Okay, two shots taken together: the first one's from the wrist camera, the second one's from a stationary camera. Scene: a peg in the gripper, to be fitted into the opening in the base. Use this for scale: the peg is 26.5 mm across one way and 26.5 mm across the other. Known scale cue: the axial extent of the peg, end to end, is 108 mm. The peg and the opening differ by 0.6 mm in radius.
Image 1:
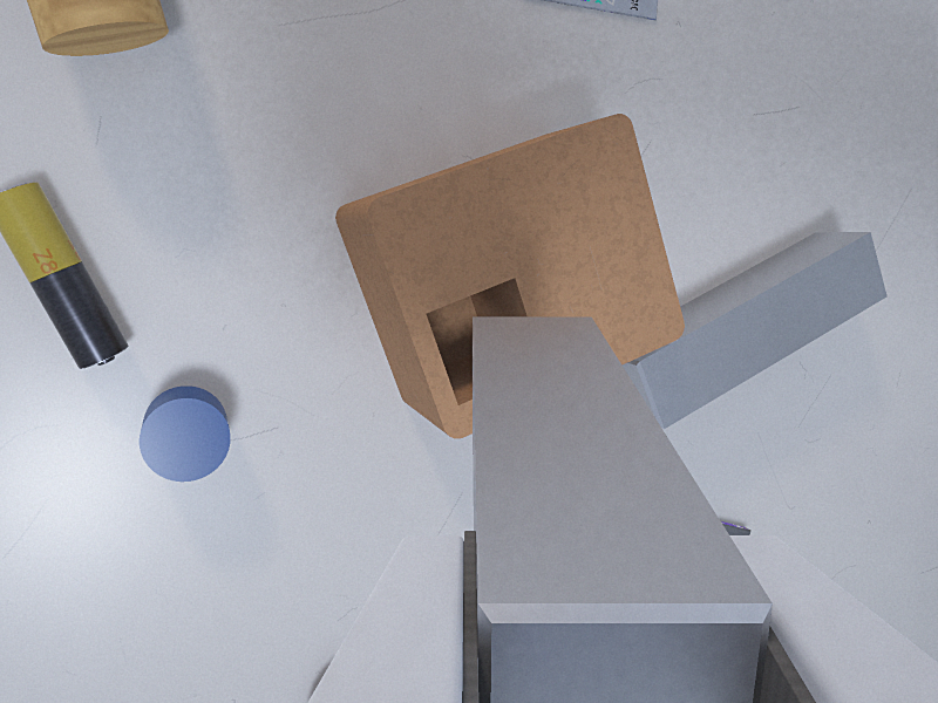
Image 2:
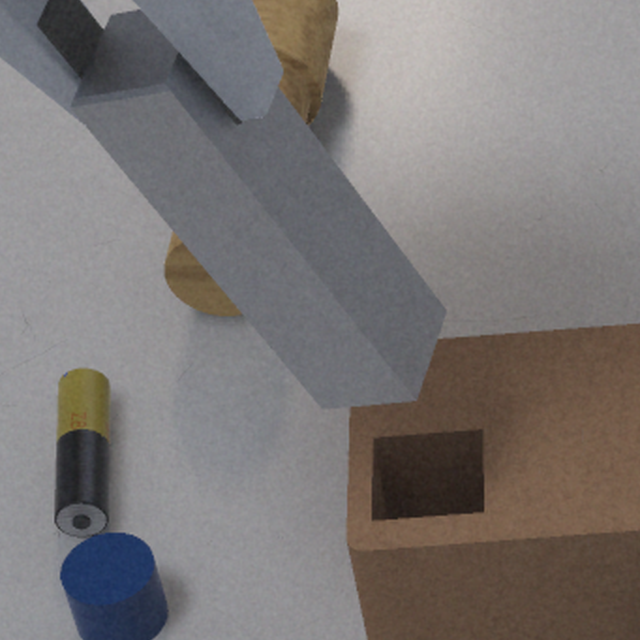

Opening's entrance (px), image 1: (486, 341)
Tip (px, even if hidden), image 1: (530, 371)
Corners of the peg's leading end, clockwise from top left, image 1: (477, 320), (585, 320), (580, 420), (477, 420)
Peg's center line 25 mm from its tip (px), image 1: (539, 410)
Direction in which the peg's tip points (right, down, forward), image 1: [0.00, -0.29, 0.96]
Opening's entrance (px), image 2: (427, 474)
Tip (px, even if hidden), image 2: (387, 363)
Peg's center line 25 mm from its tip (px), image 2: (334, 297)
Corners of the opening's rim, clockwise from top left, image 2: (372, 437), (483, 429), (484, 512), (371, 521)
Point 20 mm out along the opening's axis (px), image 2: (418, 419)
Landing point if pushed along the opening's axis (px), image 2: (407, 475)
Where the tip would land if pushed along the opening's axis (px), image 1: (470, 348)

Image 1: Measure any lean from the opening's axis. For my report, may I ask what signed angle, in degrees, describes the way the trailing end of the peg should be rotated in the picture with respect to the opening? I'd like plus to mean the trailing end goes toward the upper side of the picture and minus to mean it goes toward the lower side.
+15°

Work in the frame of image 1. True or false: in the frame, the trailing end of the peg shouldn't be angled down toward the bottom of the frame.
True

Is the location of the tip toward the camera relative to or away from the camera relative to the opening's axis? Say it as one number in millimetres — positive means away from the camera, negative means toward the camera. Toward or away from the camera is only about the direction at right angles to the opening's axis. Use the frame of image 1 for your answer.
-3.9

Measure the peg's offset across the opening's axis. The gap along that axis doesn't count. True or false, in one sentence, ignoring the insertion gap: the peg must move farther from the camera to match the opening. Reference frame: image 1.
True, it must move farther from the camera.

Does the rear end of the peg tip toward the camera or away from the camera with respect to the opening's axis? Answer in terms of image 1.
Toward

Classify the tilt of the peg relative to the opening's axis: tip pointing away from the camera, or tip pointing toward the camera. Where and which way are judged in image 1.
Away

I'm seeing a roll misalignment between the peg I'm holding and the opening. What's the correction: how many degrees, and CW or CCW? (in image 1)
18° CCW
